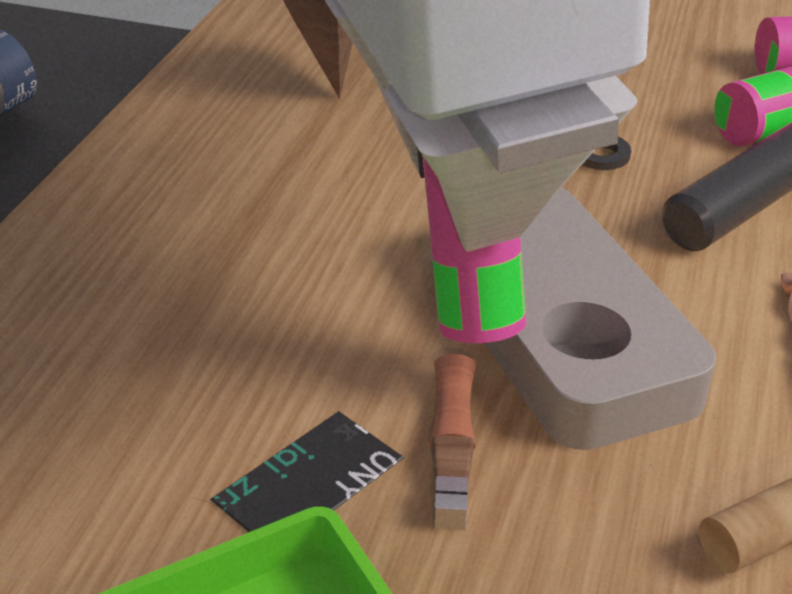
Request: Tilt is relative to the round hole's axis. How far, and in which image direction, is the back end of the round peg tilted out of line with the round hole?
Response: 9° to the left

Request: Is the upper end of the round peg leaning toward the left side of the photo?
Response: Yes

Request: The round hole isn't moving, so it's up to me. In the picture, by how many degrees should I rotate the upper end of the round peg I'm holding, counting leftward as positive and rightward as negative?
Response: -9°

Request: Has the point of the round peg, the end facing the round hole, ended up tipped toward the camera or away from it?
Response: Toward the camera

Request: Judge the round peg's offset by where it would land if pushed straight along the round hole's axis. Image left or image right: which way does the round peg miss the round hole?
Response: Image left

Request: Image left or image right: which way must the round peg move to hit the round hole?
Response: Image right

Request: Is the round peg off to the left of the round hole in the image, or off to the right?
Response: It's off to the left.

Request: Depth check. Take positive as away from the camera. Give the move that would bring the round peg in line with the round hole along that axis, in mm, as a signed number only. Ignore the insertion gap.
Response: +7.9
